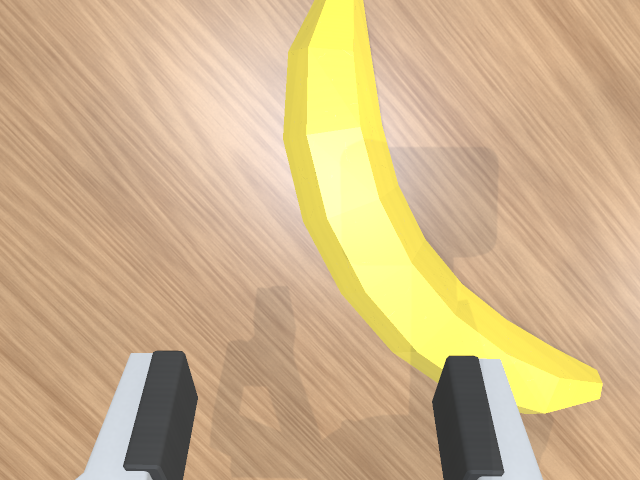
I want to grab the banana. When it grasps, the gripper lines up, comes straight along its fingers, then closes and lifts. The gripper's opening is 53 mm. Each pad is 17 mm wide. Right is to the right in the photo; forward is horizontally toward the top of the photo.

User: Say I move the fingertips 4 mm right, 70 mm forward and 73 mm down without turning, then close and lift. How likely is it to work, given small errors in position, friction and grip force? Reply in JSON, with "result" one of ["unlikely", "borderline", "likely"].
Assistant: {"result": "borderline"}

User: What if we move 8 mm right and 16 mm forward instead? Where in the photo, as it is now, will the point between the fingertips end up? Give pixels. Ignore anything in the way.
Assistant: [351, 303]
